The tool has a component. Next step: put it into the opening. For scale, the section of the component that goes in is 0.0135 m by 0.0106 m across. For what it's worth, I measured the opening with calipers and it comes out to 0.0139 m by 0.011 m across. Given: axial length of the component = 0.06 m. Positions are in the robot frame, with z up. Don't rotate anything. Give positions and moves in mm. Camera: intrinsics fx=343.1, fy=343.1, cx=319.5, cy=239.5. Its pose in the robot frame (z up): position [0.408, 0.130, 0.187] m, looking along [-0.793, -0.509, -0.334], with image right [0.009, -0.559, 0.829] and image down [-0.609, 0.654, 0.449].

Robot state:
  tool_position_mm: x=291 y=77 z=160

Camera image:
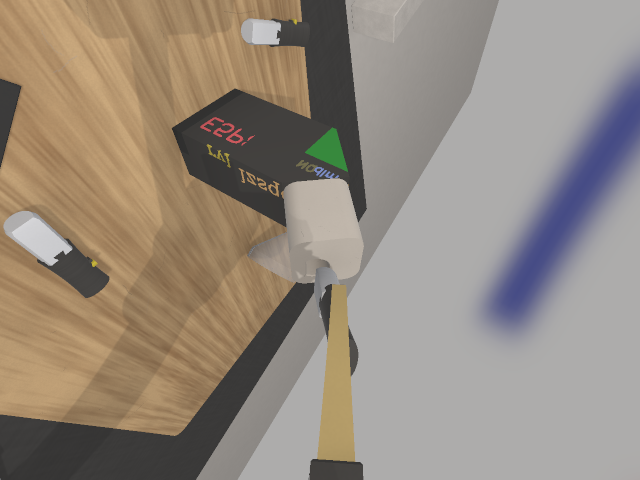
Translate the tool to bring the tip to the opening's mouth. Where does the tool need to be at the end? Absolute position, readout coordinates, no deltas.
x=293 y=75 z=154
